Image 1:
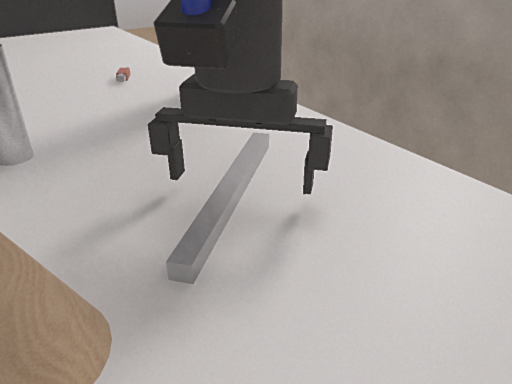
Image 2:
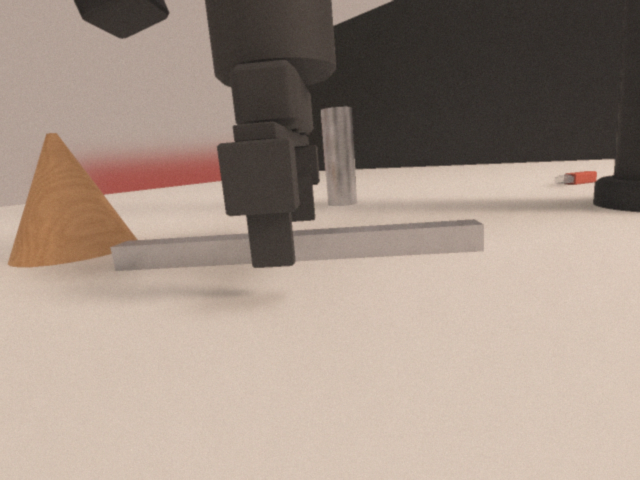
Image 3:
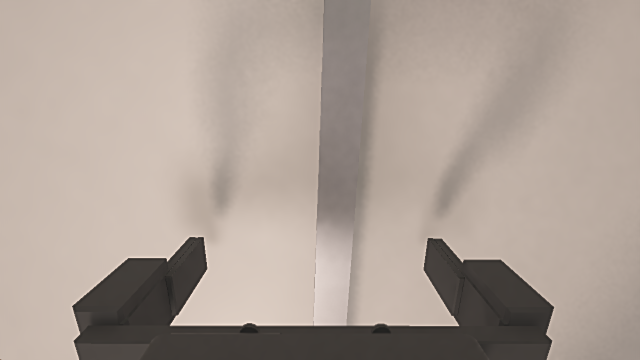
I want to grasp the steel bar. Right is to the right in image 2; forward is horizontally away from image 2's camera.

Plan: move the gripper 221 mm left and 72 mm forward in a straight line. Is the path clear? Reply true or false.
false
